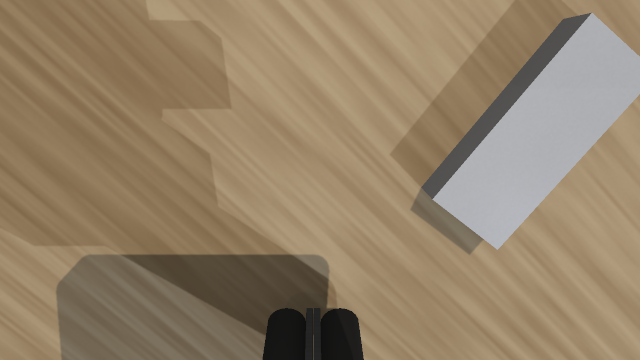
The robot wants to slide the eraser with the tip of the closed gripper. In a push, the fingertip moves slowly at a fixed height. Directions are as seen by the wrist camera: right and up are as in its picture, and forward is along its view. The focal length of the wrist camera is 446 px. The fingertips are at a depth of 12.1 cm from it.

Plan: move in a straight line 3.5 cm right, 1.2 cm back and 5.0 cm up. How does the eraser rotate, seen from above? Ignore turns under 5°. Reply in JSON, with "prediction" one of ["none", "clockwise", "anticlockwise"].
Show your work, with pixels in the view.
The push goes from (313, 334) to (455, 146).
In the view, it goes mostly up.
The center of mass is at (530, 135).
The push's line passes left of the center of mass.
Pushing up, left of the center of mass, turns it clockwise.
Answer: {"prediction": "clockwise"}

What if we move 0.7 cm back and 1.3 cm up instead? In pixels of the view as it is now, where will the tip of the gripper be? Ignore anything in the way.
(312, 293)
